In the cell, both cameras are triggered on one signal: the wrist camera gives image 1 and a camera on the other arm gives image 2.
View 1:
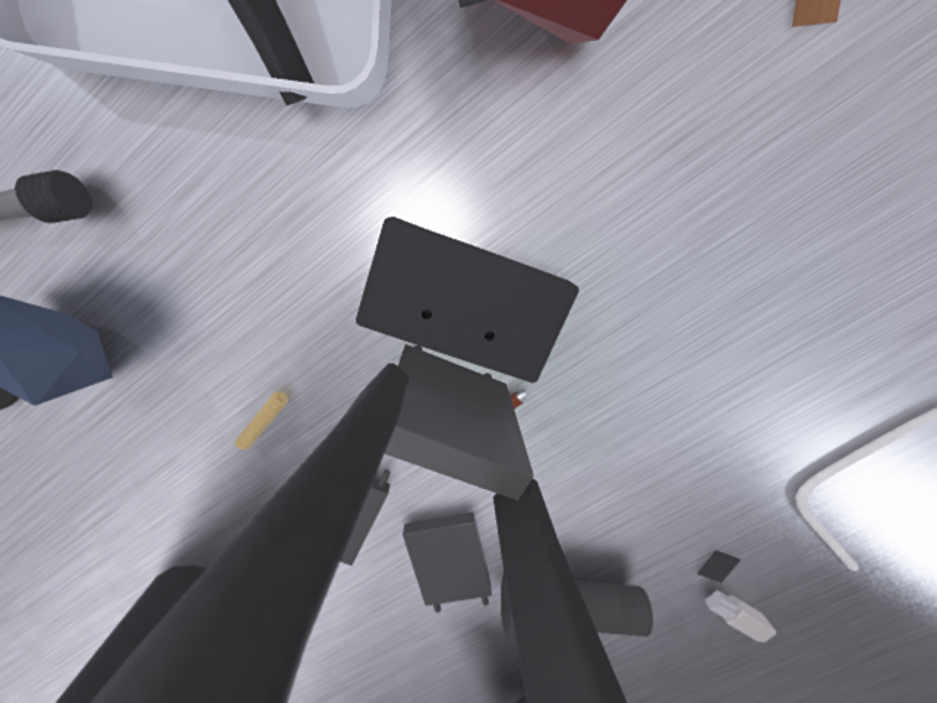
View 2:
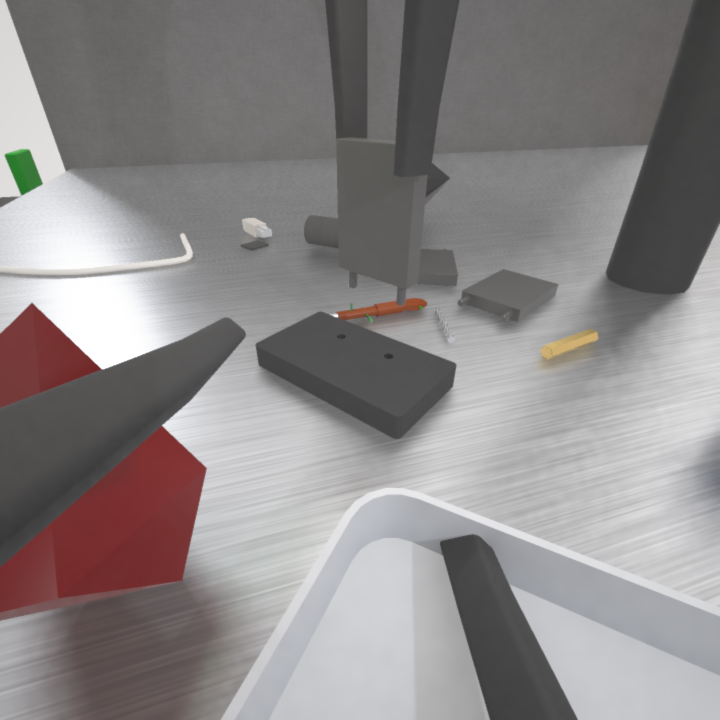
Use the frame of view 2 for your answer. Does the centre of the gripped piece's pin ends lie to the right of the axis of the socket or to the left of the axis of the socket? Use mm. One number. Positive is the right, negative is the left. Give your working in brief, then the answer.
Leading end at [375, 295], socket at [364, 346]
Gap along the axis ≈ 26.5 mm
Pushed straight in, it lands at [374, 338]
Its miss has a component of 10.2 px to the right
Scale that way ≈ 1.8 px/mm
Offset = 10.2 / 1.8 = 5.7 mm
Answer: 5.7

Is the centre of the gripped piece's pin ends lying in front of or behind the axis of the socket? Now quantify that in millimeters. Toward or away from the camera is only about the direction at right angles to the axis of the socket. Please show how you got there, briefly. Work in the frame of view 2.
View 2: leading end at [375, 295], socket at [364, 346]
View 1: leading end at [452, 363], socket at [458, 325]
Let g be the gap along the axis, d the offset away from view 2's camera, and s the offset to the right in view 2
s ≈ 5.7 mm
In view 2 it looks 27.0 mm out along the axis: 0.86 g + 0.52 d - 0.01 s = 27.0
In view 1 it looks 16.6 mm out along the axis: 0.28 g + 0.93 d + 0.24 s = 16.6
Solving: g = 26.4 mm, d = 8.4 mm
Answer: behind, 8.4 mm

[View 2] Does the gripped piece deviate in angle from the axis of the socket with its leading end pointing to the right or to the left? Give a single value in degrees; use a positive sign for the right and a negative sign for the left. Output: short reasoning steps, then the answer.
Leading end at [375, 295]
50 mm back along its center line: [378, 195]
If it were straight, that would be at [379, 195]
The difference has a component of 0.0 px to the left
At about 2.16 px/mm, that's 0.0 / 2.16 = 0.0 mm
Its back end leans asin(0.0 / 50) = 0° that way
Answer: 0

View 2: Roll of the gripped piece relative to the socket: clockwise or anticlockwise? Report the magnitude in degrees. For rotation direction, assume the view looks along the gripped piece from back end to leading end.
clockwise, 3°

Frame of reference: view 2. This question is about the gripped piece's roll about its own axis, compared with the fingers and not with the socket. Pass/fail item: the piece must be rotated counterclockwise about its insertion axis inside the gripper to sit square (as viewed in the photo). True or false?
False

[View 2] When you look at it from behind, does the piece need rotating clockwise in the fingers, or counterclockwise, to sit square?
clockwise
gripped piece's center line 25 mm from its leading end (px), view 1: [452, 388]
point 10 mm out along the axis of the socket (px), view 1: [458, 331]
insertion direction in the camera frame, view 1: [0.00, -0.34, 0.94]
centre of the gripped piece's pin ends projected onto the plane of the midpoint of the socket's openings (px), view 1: [452, 344]
